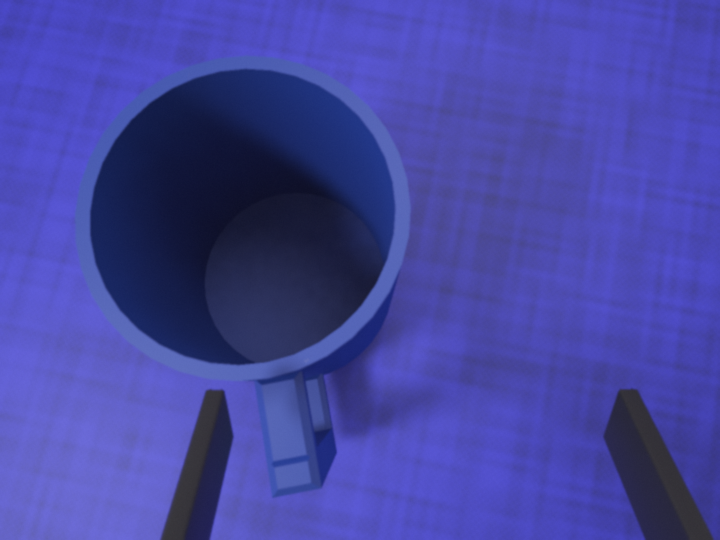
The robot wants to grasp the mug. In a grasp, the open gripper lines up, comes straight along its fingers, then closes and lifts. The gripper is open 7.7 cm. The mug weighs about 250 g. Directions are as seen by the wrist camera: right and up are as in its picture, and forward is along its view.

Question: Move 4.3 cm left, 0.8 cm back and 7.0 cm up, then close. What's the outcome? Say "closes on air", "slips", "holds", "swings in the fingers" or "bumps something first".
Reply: closes on air
